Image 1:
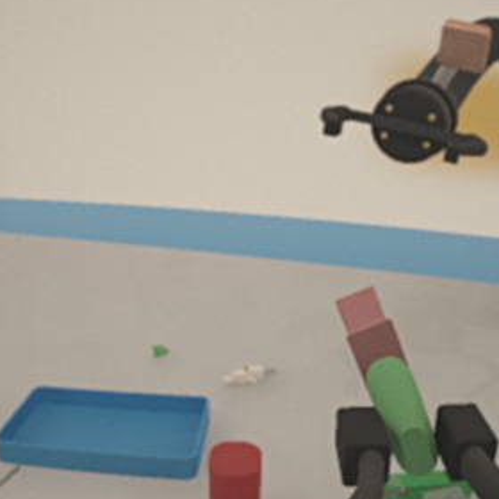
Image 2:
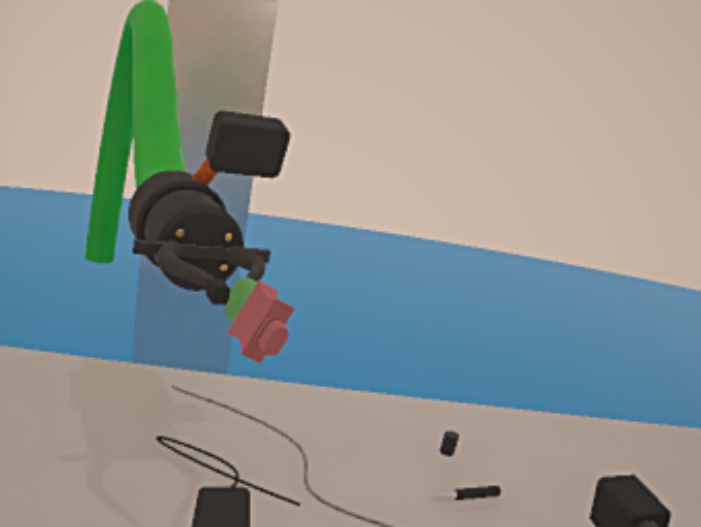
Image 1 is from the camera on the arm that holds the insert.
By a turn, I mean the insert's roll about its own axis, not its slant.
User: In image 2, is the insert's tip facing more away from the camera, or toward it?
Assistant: Toward
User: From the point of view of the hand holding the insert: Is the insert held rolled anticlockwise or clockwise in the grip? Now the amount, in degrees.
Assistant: 23° anticlockwise
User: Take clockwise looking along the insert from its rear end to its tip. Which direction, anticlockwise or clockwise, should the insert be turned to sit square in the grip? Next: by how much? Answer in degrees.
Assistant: 23° clockwise
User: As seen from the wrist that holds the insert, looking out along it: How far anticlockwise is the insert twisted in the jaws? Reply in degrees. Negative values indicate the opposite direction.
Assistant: 23
